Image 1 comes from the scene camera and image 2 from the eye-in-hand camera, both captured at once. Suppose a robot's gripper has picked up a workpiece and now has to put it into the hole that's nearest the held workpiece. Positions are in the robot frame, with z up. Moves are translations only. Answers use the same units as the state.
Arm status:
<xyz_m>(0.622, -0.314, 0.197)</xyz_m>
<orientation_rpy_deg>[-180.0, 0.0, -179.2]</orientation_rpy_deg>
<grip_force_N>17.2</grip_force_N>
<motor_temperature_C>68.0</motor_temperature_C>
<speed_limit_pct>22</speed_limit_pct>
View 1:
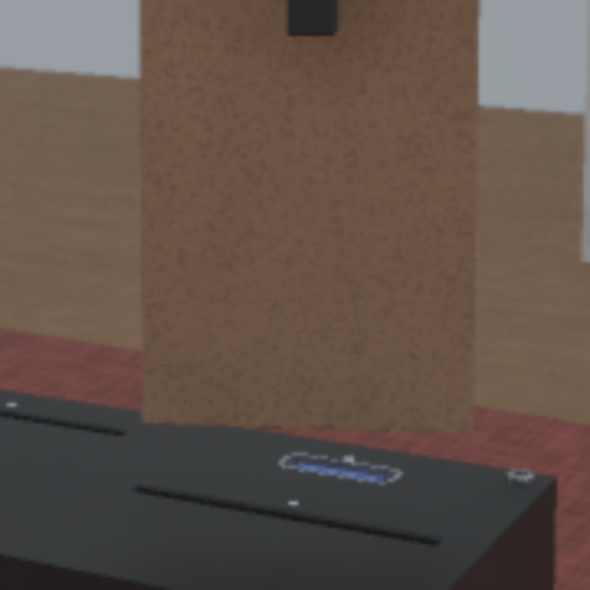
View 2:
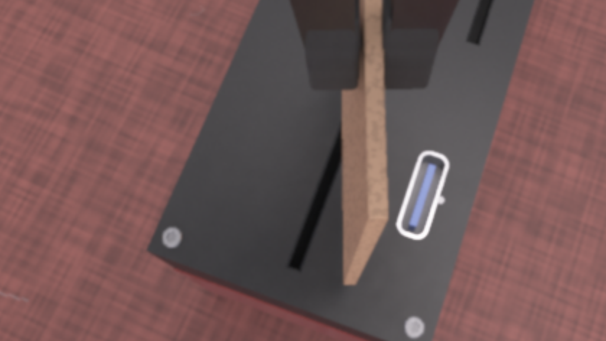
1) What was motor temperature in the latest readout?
68.0 C
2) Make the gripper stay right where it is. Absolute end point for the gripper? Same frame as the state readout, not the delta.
(0.622, -0.314, 0.197)
